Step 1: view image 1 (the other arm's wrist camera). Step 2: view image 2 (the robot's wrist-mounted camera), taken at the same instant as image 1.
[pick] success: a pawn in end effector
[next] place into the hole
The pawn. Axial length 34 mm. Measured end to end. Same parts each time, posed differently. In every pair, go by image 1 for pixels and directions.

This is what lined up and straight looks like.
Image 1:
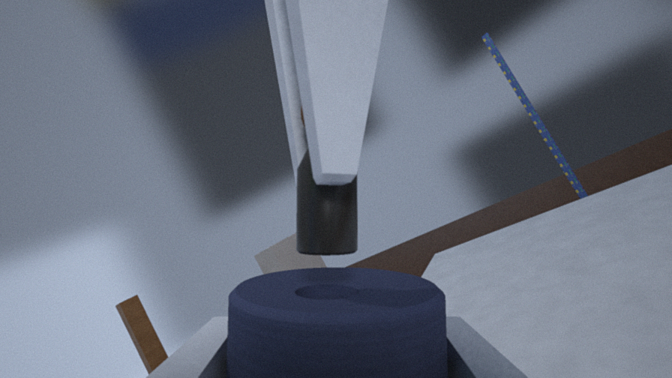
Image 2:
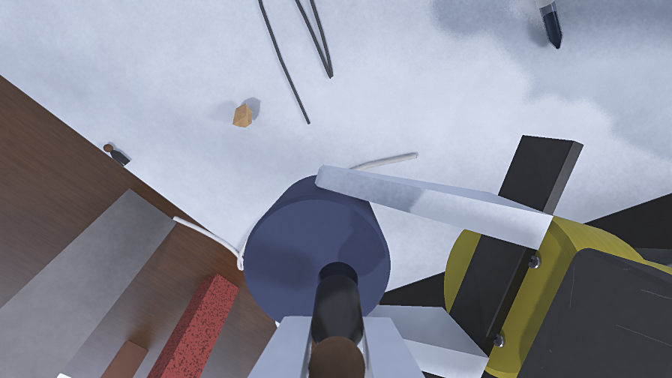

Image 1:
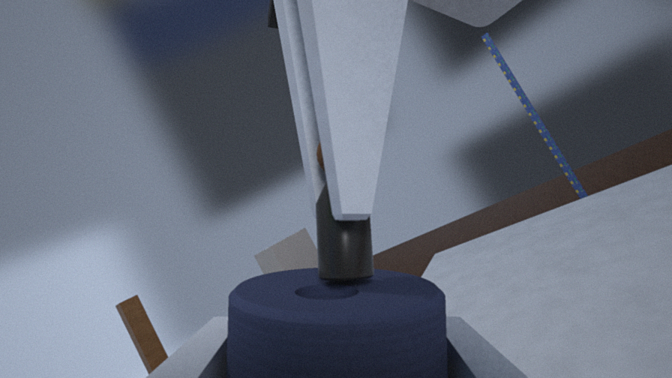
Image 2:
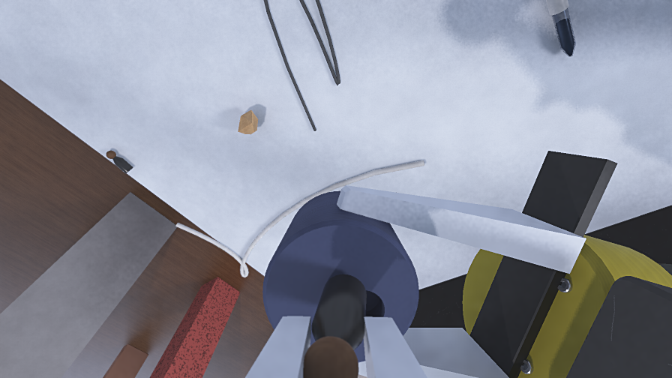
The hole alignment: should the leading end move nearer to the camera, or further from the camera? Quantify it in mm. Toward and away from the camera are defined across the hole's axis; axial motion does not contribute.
6.8 mm nearer
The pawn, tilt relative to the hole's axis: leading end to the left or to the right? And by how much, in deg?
3° right
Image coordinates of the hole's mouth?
[326, 291]
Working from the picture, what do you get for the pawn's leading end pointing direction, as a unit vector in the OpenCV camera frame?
[0.05, 0.98, -0.19]
